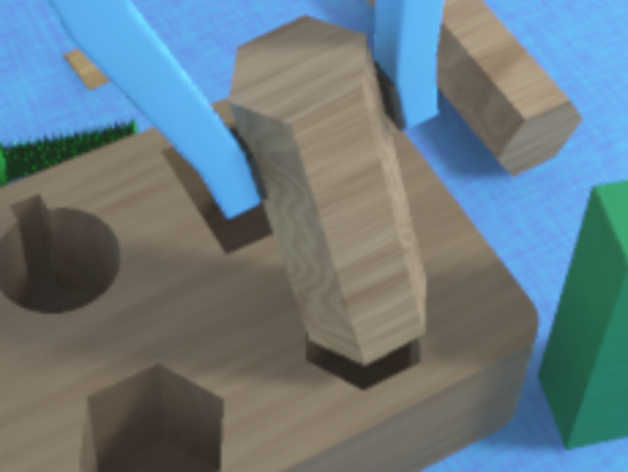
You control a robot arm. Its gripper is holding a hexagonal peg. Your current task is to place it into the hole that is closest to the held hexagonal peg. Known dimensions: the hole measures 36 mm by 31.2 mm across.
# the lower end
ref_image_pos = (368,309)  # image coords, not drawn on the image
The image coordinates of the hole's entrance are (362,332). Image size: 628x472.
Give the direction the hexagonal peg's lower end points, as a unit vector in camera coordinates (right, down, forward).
[0.17, 0.70, 0.69]

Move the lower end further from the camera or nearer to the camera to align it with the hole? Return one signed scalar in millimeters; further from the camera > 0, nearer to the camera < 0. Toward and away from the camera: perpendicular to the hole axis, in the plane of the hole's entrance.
-0.5

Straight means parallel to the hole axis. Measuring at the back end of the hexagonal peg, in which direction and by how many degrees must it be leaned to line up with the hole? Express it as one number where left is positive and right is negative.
-14.0°

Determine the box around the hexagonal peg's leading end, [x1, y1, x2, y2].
[310, 259, 425, 361]

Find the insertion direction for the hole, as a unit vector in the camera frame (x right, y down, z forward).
[-0.06, 0.66, 0.75]

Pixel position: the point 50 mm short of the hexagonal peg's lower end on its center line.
(333,189)

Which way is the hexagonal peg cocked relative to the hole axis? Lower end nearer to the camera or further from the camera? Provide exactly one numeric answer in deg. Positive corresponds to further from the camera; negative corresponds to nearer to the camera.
-3.0

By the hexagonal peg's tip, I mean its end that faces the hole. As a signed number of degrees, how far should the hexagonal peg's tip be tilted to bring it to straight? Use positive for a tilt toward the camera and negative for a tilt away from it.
-3.0°

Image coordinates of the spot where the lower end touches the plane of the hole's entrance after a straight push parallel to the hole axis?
(365,331)

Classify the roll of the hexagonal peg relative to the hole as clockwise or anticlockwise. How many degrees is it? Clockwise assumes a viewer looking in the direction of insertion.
clockwise, 3.6 degrees

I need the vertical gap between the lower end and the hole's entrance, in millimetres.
11.1 mm
